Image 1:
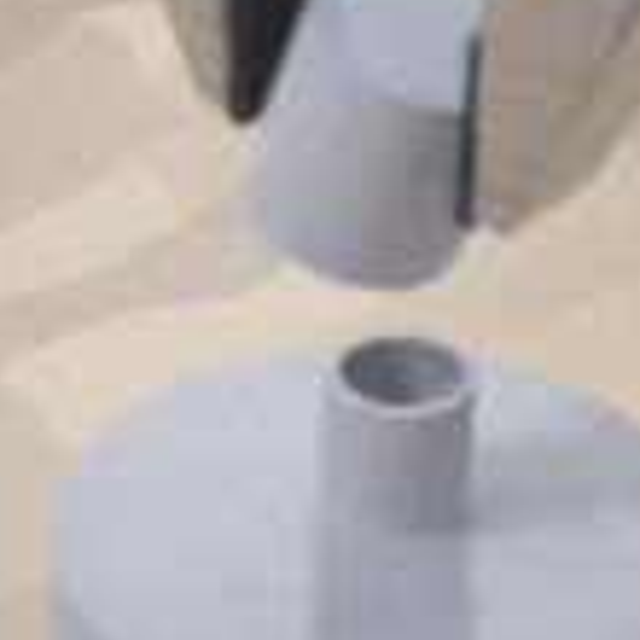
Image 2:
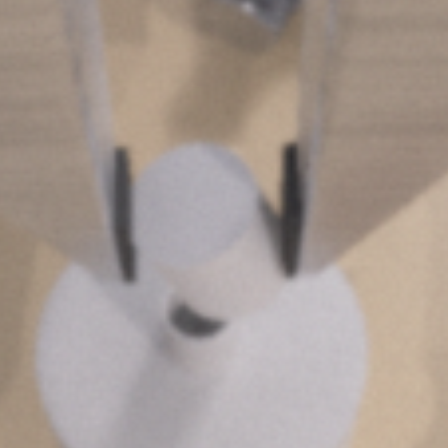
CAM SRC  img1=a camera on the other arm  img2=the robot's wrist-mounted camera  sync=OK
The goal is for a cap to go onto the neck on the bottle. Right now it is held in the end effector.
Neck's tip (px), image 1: (400, 371)
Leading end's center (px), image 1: (351, 212)
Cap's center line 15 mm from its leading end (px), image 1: (422, 42)
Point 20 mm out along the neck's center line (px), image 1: (419, 111)
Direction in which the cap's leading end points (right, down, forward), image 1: [-0.37, 0.72, 0.59]
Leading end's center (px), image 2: (233, 262)
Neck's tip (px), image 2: (199, 307)
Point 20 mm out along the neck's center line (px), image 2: (195, 233)
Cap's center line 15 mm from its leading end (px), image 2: (193, 208)
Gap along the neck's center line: 0.0109 m
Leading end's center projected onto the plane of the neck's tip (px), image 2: (233, 301)
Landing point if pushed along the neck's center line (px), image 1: (342, 351)

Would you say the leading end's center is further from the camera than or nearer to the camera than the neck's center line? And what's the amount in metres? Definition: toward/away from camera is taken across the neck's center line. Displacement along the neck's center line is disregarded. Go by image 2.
Further, 0.0008 m

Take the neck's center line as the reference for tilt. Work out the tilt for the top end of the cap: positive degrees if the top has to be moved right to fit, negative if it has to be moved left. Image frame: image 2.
+17.2°
